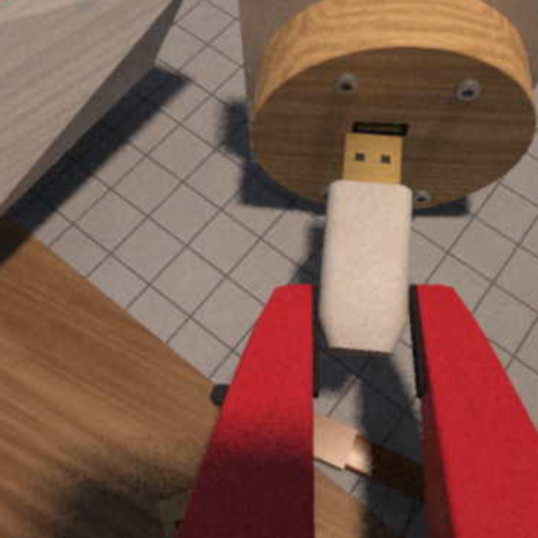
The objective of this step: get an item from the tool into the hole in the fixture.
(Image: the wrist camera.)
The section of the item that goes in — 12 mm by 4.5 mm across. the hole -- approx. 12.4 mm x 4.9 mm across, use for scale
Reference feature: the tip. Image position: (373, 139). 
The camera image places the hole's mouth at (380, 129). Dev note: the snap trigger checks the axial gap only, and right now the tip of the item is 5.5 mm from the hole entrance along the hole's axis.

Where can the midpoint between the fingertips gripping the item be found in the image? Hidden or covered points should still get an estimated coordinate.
(363, 288)
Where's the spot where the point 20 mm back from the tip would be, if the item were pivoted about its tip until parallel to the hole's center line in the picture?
(374, 223)
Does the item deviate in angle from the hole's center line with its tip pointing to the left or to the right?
right
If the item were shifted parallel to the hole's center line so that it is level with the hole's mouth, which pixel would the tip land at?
(372, 118)
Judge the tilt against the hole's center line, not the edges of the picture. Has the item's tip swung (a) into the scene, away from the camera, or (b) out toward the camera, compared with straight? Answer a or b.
b
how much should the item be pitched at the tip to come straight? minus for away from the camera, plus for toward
-5°
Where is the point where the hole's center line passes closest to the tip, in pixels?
(380, 150)
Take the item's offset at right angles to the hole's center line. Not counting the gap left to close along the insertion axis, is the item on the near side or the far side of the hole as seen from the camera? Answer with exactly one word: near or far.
near
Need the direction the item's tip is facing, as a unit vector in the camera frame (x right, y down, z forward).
[0.10, -0.94, 0.34]
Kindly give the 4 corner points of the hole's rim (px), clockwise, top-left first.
(353, 121), (410, 123), (405, 137), (351, 134)
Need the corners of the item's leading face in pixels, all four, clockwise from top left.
(345, 131), (402, 136), (399, 146), (344, 142)
